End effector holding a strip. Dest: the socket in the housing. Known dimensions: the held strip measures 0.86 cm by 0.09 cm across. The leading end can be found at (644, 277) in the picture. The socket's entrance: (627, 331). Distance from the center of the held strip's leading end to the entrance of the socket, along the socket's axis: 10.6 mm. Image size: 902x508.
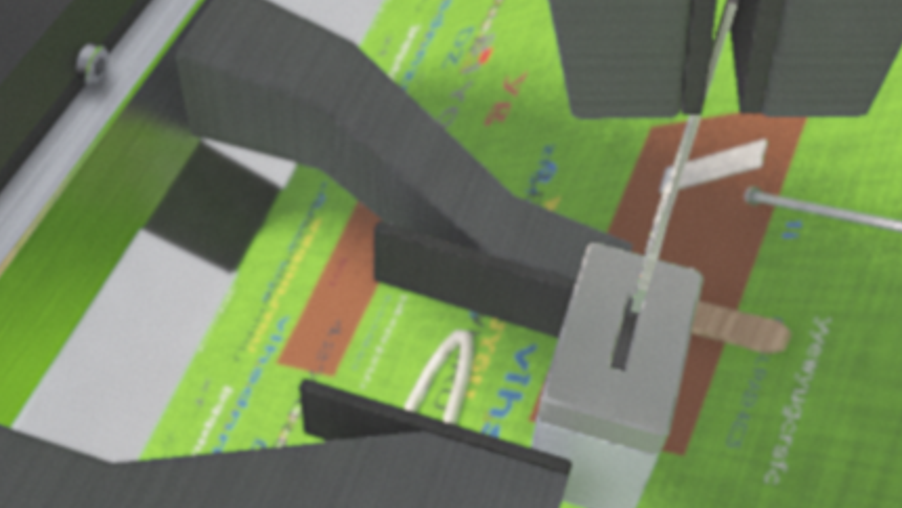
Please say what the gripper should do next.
It's lined up and straight, so push it straight in.
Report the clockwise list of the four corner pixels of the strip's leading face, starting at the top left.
(648, 243), (656, 245), (639, 313), (631, 310)
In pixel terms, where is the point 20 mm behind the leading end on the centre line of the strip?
(684, 148)
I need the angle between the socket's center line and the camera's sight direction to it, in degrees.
32
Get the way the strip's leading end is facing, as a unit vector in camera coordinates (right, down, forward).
[-0.13, 0.60, 0.79]
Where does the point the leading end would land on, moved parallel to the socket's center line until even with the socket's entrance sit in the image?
(627, 331)
